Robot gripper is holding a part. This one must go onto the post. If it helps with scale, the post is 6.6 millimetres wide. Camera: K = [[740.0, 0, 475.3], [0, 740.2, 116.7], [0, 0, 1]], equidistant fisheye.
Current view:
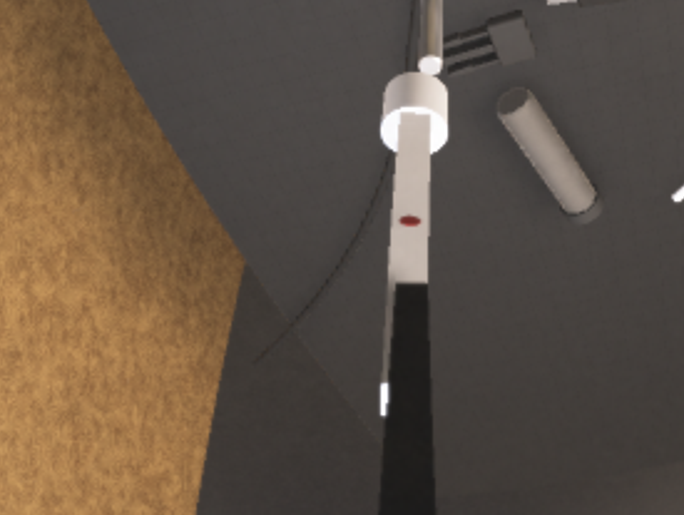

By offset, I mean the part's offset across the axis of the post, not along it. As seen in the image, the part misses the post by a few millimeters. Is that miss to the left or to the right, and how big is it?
To the left, 3.5 mm
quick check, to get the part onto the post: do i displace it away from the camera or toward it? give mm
toward the camera, 1.9 mm
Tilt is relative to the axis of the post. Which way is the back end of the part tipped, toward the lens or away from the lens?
Away from the lens
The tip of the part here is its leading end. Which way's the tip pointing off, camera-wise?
Toward the camera.
